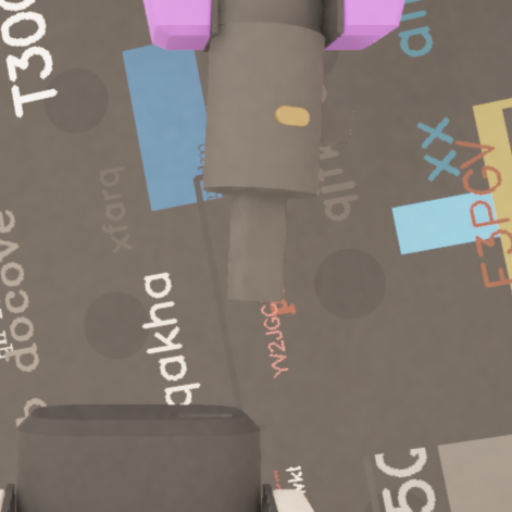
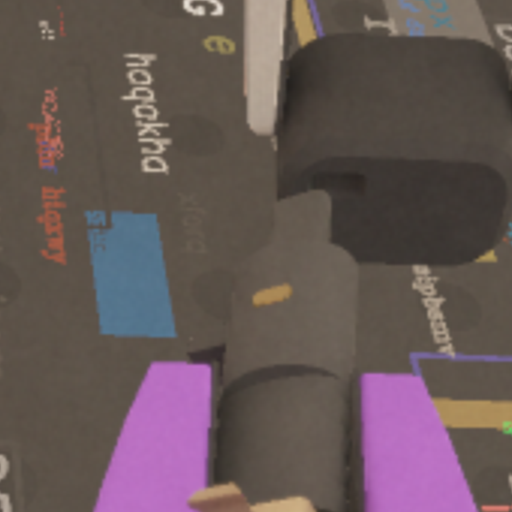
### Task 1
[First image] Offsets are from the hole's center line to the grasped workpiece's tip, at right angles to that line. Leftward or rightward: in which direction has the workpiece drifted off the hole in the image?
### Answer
Rightward
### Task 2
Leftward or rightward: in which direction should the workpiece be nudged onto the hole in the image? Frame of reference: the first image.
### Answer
Leftward
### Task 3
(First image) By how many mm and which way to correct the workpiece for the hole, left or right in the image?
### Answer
6.1 mm left
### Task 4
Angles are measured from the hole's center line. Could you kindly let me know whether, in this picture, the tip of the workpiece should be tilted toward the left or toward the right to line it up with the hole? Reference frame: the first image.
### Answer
The tip should be tilted toward the right.
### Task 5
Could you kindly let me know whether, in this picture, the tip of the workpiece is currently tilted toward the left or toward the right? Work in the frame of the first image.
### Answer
The tip is tilted toward the left.
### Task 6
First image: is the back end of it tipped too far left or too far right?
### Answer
right
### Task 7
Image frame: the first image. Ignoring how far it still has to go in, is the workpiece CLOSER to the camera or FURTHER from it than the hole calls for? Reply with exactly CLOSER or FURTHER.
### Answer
CLOSER
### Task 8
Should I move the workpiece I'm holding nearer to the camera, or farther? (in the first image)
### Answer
I should move it farther.
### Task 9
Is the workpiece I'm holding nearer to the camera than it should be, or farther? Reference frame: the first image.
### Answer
It's nearer than it should be.
